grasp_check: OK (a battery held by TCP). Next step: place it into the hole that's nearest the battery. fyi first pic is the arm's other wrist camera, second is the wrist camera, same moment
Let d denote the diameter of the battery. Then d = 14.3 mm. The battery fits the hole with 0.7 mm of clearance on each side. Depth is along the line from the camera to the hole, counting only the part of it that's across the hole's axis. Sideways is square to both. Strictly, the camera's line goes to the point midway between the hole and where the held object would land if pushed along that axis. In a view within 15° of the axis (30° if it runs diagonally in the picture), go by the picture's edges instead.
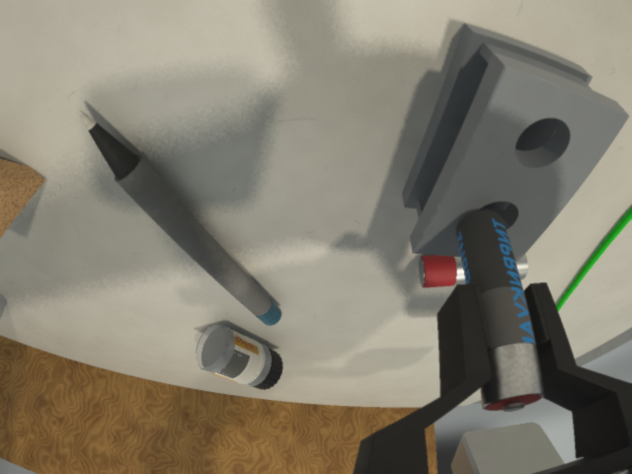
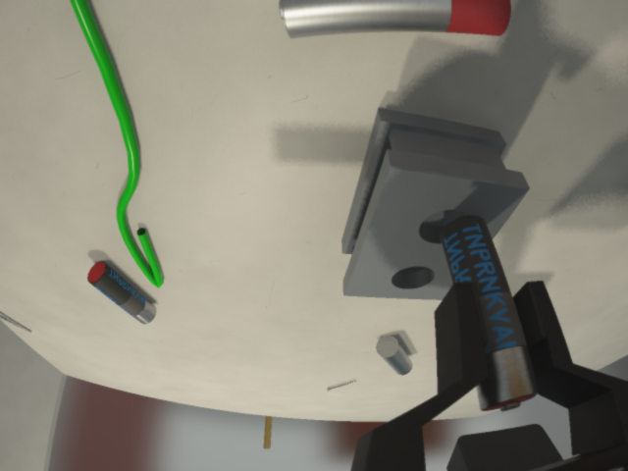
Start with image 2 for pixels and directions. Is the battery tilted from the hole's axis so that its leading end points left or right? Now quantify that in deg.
Left, 2°
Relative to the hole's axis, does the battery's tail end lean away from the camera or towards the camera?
Away
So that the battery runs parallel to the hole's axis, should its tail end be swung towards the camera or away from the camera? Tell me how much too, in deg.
Towards, 2°
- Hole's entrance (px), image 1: [494, 219]
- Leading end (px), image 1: [479, 226]
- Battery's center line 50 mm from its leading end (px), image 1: [513, 404]
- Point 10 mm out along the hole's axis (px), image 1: [503, 247]
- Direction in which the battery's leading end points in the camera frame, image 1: [0.07, -0.78, 0.62]
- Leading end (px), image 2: [462, 230]
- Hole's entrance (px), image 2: [444, 227]
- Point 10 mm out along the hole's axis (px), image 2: [452, 256]
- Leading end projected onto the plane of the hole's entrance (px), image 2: [461, 225]
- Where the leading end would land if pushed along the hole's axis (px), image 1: [477, 221]
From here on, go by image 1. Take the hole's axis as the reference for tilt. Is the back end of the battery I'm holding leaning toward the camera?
Yes.
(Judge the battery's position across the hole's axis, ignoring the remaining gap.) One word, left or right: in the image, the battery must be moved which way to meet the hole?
right
